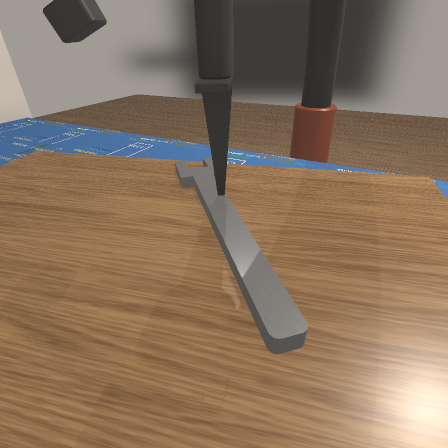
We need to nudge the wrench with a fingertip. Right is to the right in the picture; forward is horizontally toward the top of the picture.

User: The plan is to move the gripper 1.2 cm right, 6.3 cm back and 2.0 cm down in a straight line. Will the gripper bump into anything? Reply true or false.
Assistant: true
